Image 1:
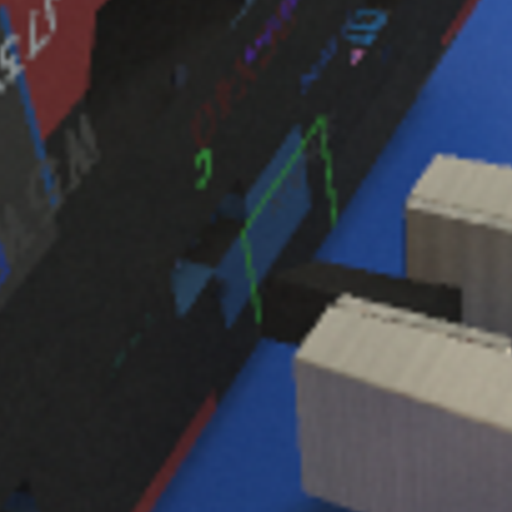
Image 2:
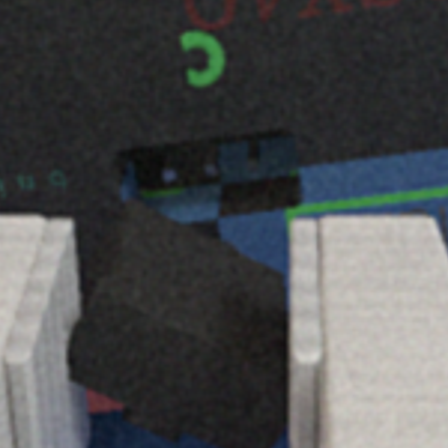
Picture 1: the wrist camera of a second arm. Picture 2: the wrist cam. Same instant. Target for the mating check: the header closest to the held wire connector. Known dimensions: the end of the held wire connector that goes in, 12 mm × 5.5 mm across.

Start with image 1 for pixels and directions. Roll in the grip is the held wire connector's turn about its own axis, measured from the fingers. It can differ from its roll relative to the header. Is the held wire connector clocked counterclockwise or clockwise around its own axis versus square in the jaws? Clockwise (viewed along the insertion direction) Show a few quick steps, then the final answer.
Across its leading end, its midline runs from (283, 327) to (293, 266)
Square in the fingers, that would run from (290, 320) to (286, 272)
So it's rolled about 30° clockwise
Answer: Clockwise
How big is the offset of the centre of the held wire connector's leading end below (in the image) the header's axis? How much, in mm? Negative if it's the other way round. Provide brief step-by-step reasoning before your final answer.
Leading end at (288, 296), header at (211, 246)
Gap along the axis ≈ 8.1 mm
Pushed straight in, it lands at (207, 273)
Its miss has a component of 26.9 px down in the image
Scale that way ≈ 11.29 px/mm
Offset = 26.9 / 11.29 = 2.4 mm
Answer: 2.4
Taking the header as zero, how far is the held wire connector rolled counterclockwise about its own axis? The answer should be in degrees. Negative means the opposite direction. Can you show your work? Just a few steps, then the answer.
Across its leading end, its midline runs from (283, 327) to (293, 266)
Matched to the header, that would run from (292, 317) to (284, 276)
So it's rolled about 39° clockwise
Answer: -39
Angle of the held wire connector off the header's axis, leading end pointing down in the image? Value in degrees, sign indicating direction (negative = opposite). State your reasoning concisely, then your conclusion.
Leading end at (288, 296)
10 mm back along its center line: (394, 320)
If it were straight, that would be at (391, 327)
The difference has a component of 7.0 px up in the image
At about 11.63 px/mm, that's 7.0 / 11.63 = 0.6 mm
Its rear end leans asin(0.6 / 10) = 3° that way, so its leading end points down in the image
Answer: 3
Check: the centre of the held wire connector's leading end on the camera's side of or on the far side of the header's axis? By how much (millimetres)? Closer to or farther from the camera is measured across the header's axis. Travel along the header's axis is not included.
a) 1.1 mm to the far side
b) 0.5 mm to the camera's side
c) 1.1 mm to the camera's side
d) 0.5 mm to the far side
a
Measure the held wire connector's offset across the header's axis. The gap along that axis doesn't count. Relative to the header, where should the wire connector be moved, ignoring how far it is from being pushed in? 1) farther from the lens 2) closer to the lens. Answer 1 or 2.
2
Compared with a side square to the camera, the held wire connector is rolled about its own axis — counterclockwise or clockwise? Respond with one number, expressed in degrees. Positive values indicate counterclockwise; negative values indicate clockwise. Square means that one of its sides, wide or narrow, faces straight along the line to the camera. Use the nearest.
13
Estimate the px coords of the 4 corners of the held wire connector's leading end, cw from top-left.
(266, 275), (318, 258), (309, 316), (256, 338)
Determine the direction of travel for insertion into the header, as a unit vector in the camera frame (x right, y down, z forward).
[-0.93, -0.22, 0.30]
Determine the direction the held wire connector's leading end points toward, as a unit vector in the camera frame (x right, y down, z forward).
[-0.95, -0.17, 0.26]
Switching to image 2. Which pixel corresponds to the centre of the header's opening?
(209, 179)
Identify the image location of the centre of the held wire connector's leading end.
(188, 266)
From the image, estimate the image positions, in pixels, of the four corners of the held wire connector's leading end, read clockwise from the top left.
(126, 193), (288, 273), (247, 335), (88, 259)
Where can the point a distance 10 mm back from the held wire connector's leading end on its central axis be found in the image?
(184, 346)
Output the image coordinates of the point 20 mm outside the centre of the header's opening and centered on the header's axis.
(185, 332)
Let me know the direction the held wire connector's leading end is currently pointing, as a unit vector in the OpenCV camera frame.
[-0.04, -0.47, 0.88]
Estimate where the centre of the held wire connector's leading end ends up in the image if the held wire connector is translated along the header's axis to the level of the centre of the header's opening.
(198, 210)
